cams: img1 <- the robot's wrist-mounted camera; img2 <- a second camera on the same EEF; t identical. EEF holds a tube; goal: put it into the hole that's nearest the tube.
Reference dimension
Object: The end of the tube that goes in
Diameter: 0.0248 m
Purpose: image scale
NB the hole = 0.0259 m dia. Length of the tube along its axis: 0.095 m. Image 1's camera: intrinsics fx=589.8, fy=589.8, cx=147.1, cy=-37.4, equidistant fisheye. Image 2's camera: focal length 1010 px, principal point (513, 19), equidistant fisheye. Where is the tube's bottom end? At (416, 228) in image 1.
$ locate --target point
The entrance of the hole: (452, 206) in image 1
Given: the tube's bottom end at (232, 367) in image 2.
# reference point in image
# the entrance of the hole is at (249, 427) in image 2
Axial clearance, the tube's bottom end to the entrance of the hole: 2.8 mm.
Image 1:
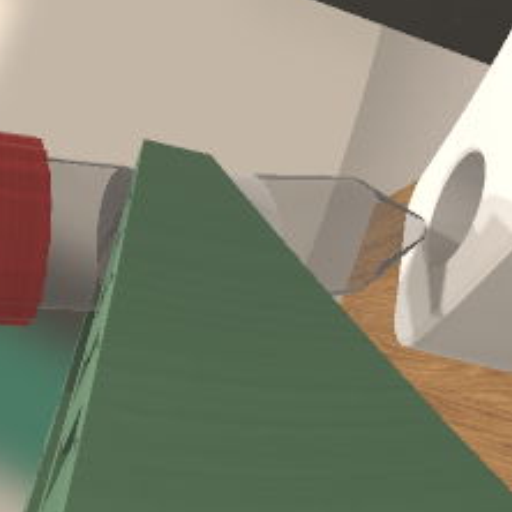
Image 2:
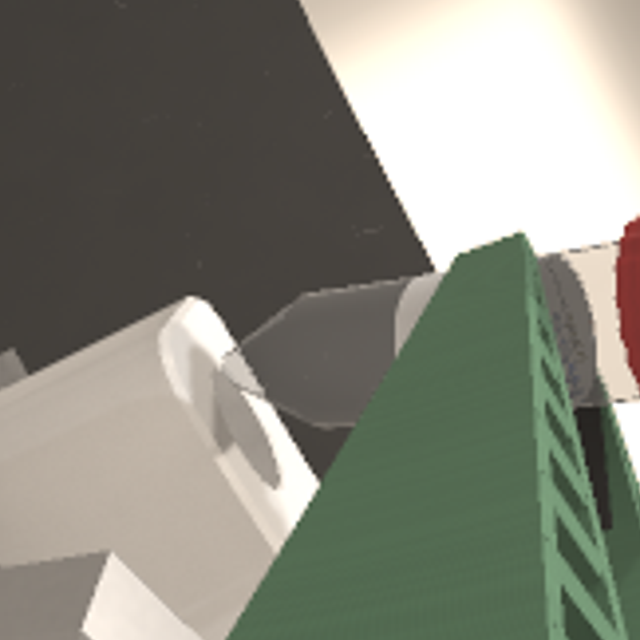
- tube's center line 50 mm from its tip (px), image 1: (226, 239)
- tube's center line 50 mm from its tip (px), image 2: (453, 345)
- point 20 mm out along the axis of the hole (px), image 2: (339, 383)
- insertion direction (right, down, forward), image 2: [-0.88, 0.45, -0.16]
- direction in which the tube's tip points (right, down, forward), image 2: [-0.88, 0.26, 0.40]
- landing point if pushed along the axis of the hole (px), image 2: (220, 374)
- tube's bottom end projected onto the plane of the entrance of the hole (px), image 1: (427, 232)
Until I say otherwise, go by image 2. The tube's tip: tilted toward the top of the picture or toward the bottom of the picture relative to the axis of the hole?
up
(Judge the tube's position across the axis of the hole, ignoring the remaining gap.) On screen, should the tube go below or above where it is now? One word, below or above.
below
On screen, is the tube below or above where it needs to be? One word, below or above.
above
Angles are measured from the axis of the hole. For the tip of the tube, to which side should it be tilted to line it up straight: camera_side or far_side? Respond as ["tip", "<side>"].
["tip", "camera_side"]
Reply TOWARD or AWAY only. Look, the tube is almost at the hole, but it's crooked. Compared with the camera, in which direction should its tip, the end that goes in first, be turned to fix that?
TOWARD
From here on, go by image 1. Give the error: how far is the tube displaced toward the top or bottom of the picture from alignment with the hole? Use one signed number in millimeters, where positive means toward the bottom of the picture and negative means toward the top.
+7.0 mm
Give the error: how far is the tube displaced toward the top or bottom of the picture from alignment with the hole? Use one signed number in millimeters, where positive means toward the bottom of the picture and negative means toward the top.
+7.0 mm
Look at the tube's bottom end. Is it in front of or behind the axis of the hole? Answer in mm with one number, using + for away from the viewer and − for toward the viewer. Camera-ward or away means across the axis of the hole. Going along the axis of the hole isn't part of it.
9.5
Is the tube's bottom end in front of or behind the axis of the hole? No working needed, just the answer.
behind
